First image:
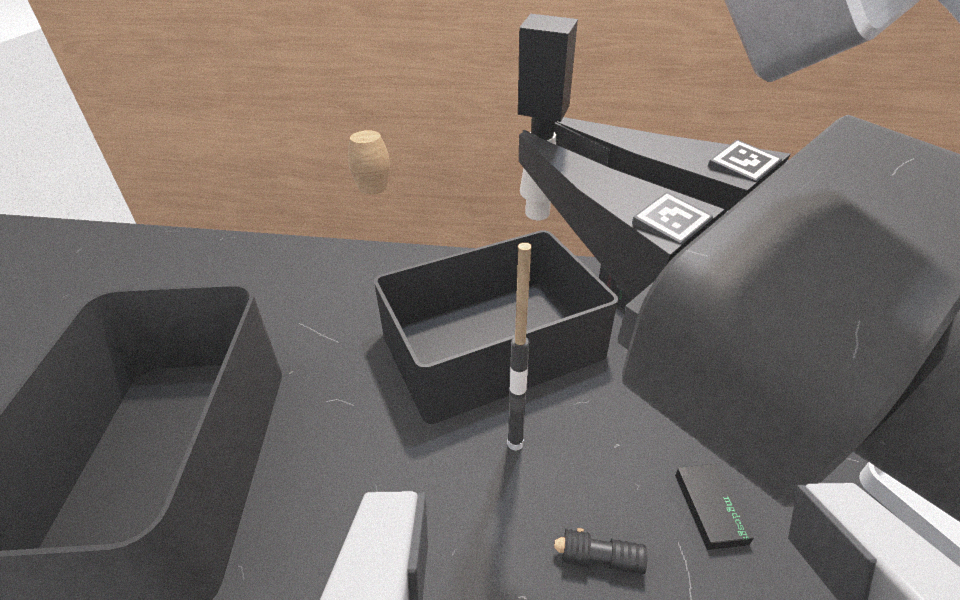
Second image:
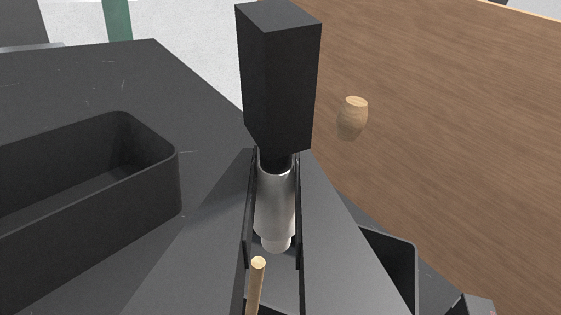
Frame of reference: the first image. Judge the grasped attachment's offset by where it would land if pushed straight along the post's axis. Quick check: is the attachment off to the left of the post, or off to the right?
It's off to the right.

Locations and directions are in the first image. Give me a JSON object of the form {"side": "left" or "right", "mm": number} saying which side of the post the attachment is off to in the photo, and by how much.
{"side": "right", "mm": 5.0}

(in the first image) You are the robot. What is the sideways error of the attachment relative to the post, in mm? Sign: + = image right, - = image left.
+5.0 mm

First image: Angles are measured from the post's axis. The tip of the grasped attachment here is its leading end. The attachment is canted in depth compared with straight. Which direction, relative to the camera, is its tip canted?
Away from the camera

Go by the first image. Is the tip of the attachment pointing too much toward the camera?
No

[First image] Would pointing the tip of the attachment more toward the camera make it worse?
No

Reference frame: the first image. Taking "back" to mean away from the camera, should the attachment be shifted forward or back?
forward
